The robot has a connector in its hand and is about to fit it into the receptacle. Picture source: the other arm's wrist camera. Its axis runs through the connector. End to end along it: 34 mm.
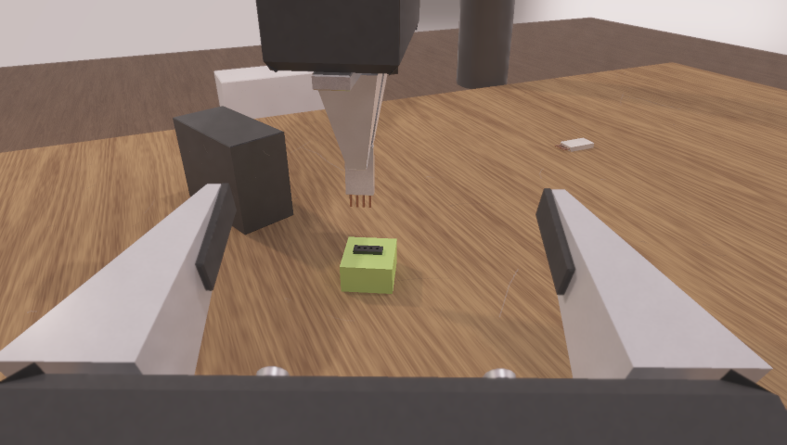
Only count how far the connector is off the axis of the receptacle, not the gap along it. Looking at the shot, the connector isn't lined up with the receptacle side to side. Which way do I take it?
Right
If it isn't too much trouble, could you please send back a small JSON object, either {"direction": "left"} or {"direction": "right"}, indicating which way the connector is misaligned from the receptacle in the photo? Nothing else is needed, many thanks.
{"direction": "left"}
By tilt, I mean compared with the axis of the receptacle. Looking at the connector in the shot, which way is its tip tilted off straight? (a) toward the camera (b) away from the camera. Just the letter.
a
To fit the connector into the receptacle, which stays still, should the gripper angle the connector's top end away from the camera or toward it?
Angle the top end 8 degrees toward the camera.
